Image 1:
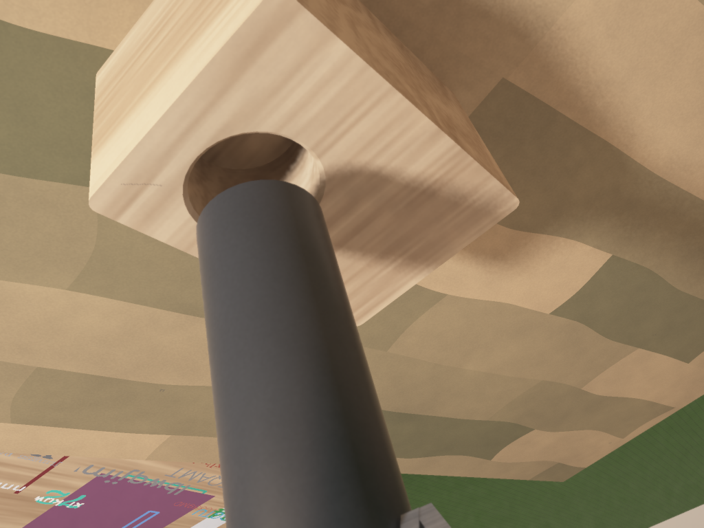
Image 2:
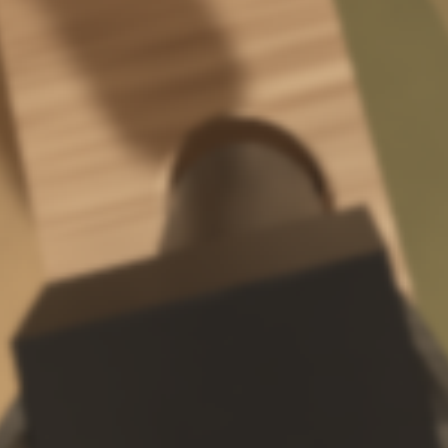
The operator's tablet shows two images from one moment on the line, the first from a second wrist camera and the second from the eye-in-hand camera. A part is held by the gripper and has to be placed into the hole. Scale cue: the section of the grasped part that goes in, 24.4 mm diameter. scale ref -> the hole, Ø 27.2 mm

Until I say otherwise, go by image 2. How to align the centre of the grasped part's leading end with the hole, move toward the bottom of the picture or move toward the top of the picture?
Up
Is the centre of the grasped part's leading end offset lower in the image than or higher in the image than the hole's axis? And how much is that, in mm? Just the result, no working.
Lower, 1.1 mm
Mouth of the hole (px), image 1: x=256, y=190
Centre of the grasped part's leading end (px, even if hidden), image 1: x=259, y=221
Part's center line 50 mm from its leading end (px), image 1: x=308, y=463
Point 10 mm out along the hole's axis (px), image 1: x=263, y=224
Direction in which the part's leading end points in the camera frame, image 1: [-0.24, -0.73, 0.64]
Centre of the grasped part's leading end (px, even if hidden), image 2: x=246, y=225
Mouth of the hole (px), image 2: x=246, y=205
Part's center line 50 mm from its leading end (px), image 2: x=247, y=307
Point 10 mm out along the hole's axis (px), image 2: x=246, y=217
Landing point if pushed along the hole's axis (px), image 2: x=246, y=212
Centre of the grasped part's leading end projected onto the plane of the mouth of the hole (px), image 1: x=253, y=187
